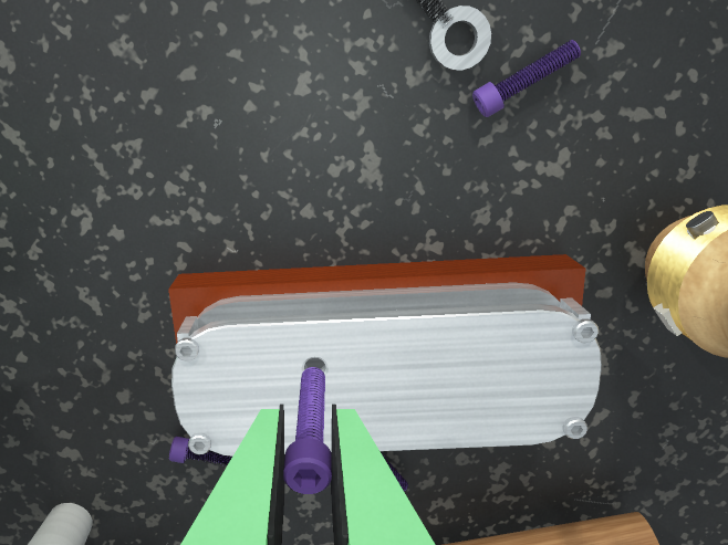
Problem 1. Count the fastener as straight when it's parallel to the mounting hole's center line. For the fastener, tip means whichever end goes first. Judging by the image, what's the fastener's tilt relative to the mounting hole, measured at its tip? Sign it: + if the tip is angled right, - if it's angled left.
2°

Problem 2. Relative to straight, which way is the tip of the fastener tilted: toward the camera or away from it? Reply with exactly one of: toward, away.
toward

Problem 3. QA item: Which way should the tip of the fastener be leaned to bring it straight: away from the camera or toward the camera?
The tip should be leaned 7° away from the camera.

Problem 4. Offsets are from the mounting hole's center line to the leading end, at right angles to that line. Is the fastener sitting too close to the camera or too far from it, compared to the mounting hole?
Too close

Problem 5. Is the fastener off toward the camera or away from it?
toward
